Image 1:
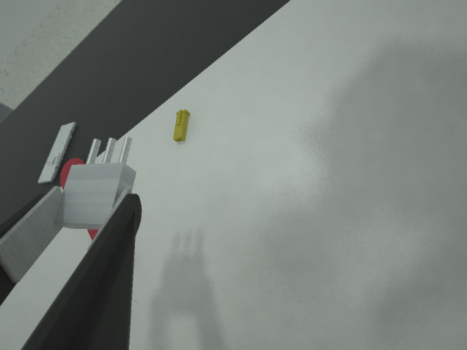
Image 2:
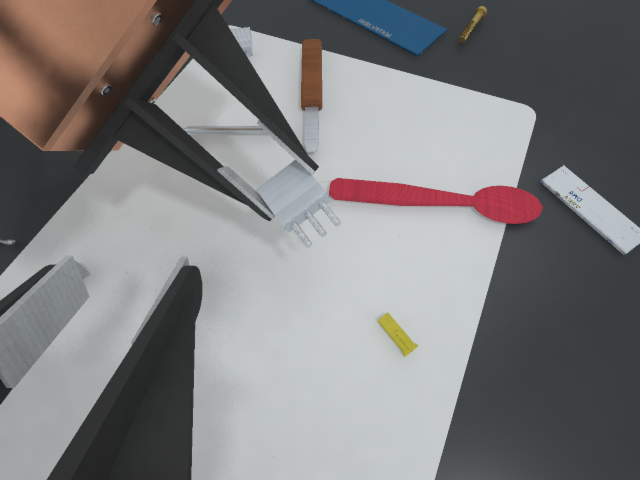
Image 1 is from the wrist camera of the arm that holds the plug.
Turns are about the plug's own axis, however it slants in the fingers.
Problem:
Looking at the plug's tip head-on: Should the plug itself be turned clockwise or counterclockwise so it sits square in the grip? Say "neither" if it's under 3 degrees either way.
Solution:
counterclockwise
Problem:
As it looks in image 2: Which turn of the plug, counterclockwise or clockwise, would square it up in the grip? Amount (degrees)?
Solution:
14 degrees counterclockwise
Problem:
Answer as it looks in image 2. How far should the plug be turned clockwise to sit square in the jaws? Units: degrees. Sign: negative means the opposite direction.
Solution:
-14
